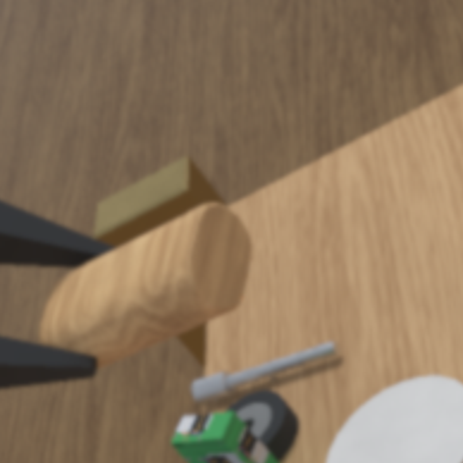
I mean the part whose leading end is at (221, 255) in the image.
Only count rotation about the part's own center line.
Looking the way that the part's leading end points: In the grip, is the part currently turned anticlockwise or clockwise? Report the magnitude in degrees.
anticlockwise, 4.1°
